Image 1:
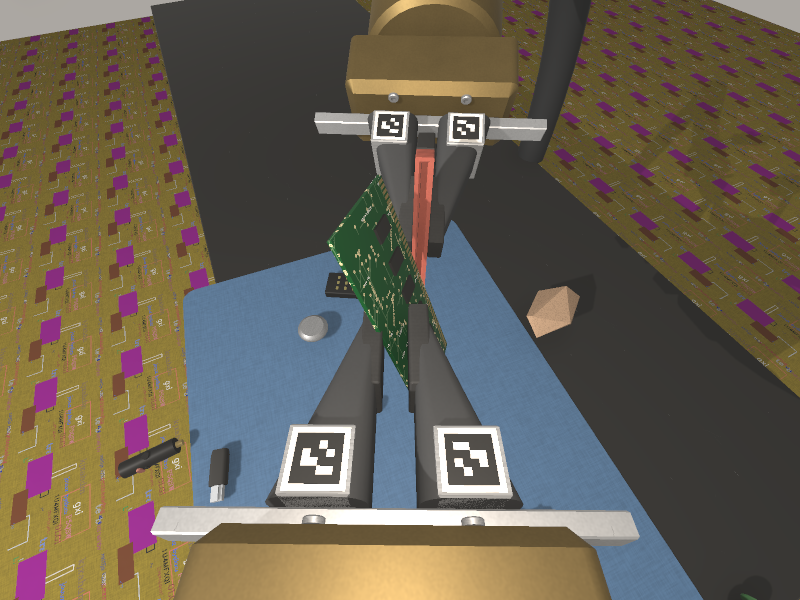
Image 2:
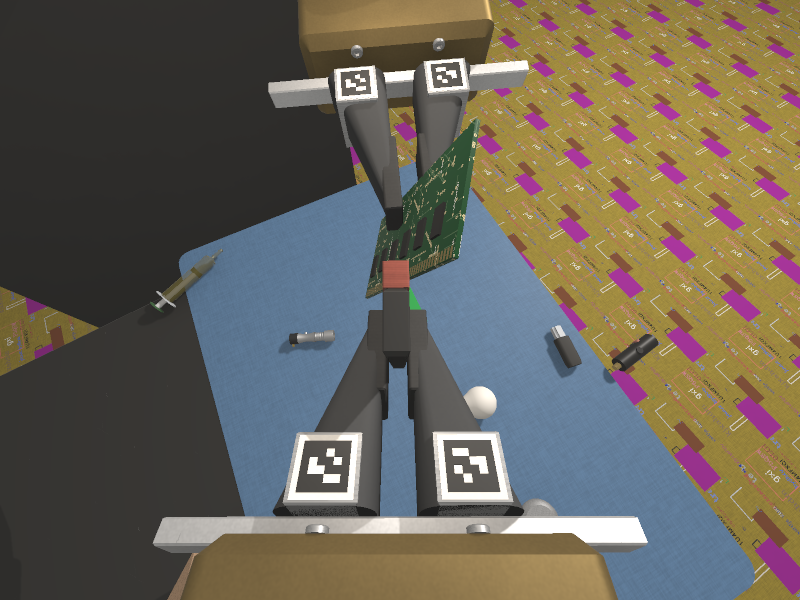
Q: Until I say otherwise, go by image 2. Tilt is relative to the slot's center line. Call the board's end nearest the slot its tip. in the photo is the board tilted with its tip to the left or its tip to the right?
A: left

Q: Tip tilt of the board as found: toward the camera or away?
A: As found, the tip is tilted 1.7° away from the camera.
